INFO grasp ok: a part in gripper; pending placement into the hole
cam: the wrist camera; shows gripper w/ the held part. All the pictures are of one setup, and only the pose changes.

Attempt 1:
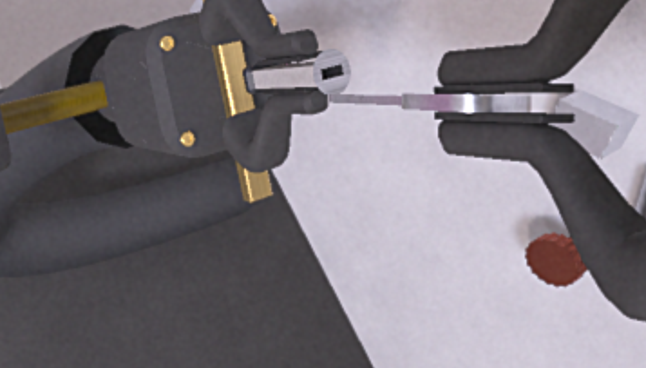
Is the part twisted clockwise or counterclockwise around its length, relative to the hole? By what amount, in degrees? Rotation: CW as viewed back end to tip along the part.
clockwise, 13°
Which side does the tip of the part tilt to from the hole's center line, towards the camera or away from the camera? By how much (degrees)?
0°
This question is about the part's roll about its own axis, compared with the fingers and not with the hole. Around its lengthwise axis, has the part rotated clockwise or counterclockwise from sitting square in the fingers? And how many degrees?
0°
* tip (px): (332, 98)

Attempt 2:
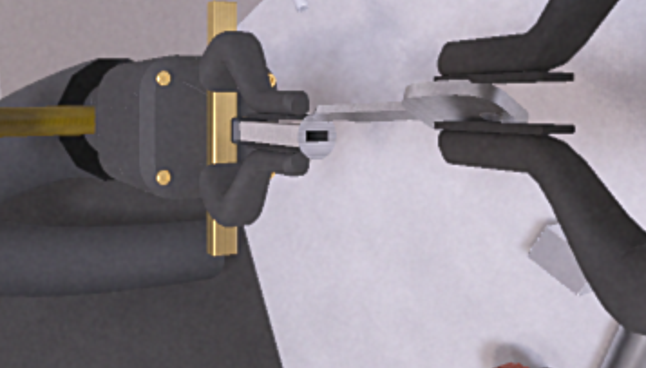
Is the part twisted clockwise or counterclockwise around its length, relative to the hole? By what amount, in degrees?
clockwise, 26°
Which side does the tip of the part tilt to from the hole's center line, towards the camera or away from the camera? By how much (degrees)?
towards, 8°
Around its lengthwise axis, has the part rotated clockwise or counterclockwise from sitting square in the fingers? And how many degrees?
clockwise, 26°
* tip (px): (315, 115)

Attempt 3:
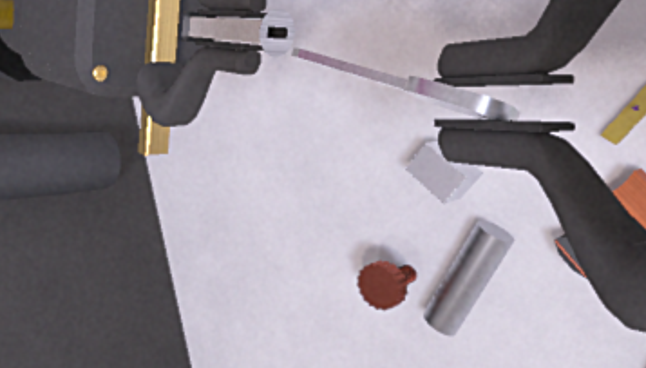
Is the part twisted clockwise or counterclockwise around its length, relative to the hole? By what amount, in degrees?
clockwise, 13°
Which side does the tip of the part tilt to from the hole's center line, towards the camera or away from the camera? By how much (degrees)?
towards, 13°
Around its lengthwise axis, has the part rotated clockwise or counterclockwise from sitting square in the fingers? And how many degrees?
clockwise, 9°
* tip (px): (294, 52)

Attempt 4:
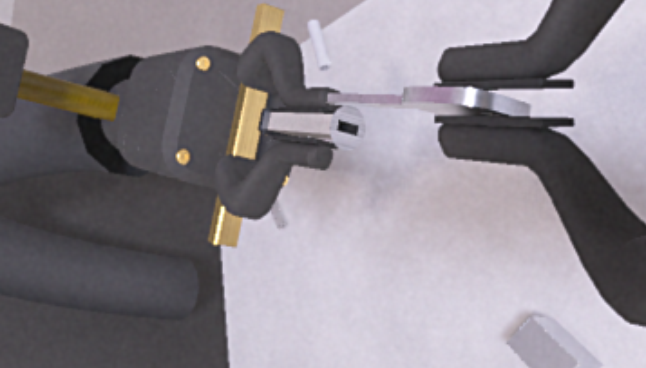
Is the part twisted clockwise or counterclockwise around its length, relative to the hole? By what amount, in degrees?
counterclockwise, 2°
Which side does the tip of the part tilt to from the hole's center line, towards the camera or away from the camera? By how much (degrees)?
towards, 2°
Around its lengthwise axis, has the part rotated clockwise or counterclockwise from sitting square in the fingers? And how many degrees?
clockwise, 12°
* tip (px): (329, 99)

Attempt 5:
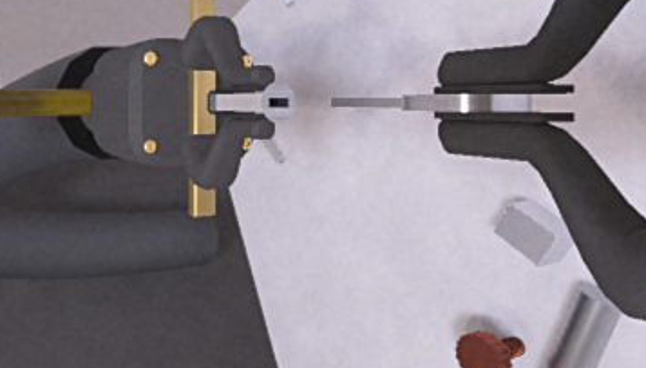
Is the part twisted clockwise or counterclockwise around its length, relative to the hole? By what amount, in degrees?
0°
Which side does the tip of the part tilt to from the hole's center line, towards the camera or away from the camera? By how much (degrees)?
0°
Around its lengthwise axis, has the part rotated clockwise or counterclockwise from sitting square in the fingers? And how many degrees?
0°
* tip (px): (333, 102)

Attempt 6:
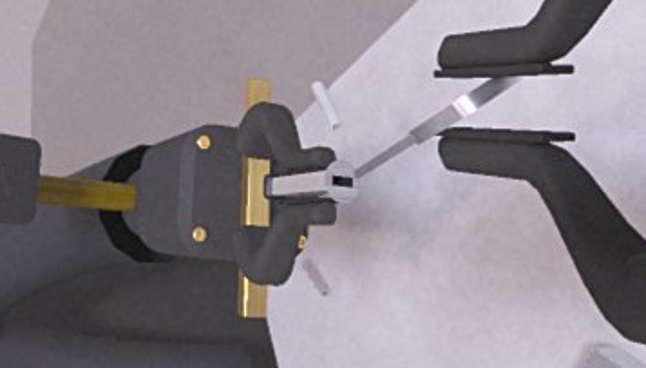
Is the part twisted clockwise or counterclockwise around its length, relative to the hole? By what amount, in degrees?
counterclockwise, 32°
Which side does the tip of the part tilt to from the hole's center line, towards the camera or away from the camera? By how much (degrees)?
away, 3°
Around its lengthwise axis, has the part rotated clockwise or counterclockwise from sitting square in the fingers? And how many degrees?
counterclockwise, 25°
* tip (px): (356, 174)
